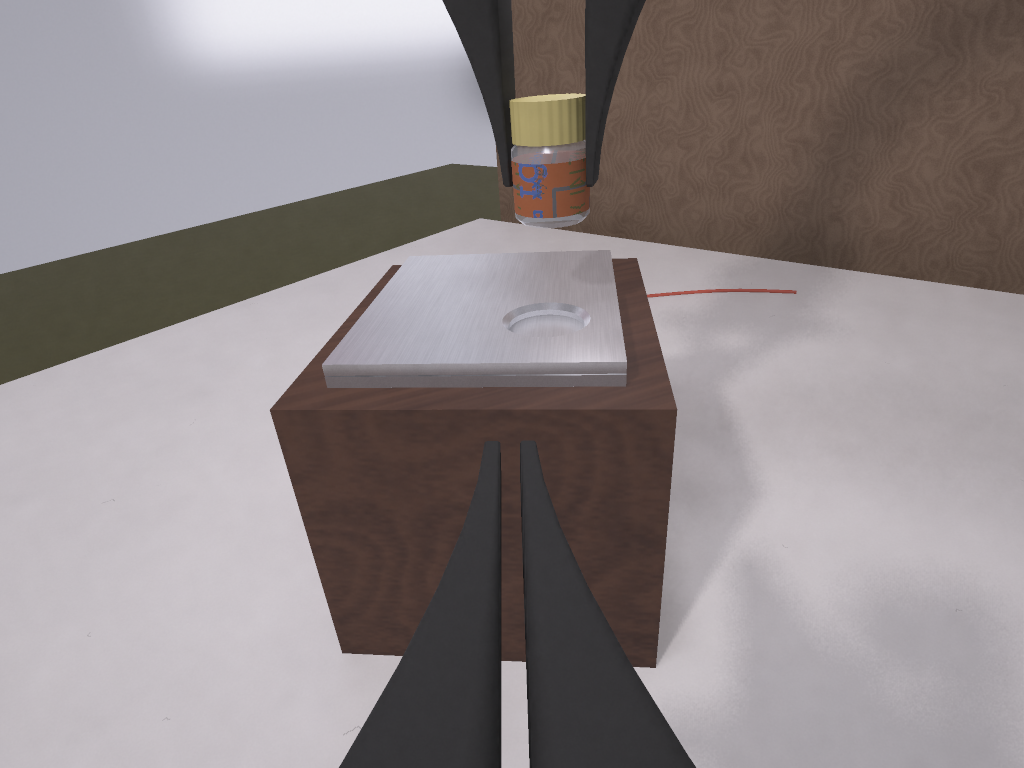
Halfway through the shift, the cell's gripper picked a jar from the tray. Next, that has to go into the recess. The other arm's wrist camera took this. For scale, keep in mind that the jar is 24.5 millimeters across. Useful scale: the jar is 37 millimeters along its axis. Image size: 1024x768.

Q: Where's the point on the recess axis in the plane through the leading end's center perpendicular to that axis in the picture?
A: (542, 230)
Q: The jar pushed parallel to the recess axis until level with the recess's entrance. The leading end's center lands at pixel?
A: (555, 304)
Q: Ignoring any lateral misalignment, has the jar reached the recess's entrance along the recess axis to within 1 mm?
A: No
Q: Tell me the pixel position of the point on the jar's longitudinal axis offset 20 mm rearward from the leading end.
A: (550, 155)
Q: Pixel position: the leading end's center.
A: (552, 219)
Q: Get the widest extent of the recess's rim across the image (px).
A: 76
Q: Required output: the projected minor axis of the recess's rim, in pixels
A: 30
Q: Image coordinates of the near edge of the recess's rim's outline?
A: (546, 334)
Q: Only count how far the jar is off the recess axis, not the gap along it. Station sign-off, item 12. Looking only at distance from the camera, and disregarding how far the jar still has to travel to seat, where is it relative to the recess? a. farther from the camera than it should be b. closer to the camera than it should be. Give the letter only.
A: a
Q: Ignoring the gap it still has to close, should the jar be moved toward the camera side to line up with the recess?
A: Yes
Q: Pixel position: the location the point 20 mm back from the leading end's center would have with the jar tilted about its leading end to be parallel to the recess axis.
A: (550, 155)
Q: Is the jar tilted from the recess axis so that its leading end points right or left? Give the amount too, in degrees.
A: 0.6° right
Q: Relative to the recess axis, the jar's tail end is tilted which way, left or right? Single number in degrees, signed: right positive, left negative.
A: -0.6
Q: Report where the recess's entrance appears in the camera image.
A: (546, 318)
